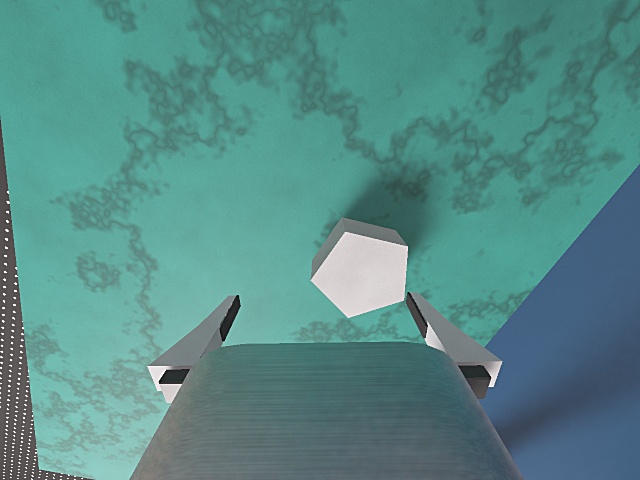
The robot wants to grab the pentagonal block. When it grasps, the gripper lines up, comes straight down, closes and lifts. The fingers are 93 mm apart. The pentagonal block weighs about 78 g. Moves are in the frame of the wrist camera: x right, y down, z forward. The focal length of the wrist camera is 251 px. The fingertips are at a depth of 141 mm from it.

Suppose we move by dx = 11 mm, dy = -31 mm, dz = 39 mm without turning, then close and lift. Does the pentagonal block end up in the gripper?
Yes.
